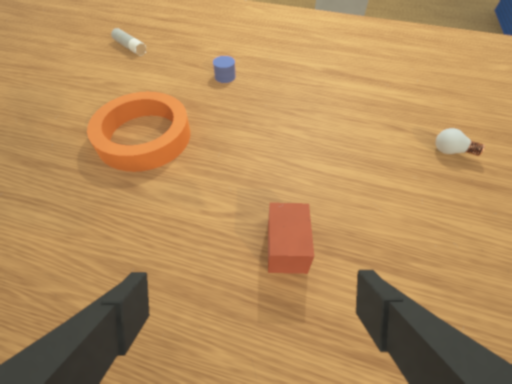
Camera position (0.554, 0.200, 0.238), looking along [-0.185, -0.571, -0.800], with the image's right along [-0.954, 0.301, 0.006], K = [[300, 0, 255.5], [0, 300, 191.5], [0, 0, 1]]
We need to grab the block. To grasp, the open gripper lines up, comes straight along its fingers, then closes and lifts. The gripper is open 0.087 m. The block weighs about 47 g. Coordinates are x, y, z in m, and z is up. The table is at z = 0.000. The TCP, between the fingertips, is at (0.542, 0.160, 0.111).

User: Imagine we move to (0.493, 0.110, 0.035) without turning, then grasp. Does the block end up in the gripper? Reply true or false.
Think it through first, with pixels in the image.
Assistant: Open fingertips: (237, 244) and (353, 243)
Their height above the table: 0.035 m
Way in: clear.
The fingers overlap it by 0.005 m from their tips.
Width at the pads: 0.032 m
Once gripped, the pads press on it head-on.
Weight: about 47 g
Center of mass: (288, 238)
The pads can hold that.
Answer: true

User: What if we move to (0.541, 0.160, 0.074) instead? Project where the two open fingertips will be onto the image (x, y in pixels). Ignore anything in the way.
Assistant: (170, 317) and (337, 315)

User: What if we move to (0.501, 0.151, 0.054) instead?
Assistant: (241, 291) and (382, 290)

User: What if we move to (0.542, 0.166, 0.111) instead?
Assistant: (150, 308) and (363, 305)

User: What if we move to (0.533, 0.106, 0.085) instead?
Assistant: (167, 218) and (313, 216)

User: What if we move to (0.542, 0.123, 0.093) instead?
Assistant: (151, 240) and (313, 238)

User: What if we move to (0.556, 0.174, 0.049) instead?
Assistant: (156, 364) and (315, 362)

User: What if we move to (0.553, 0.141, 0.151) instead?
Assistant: (76, 213) and (330, 211)
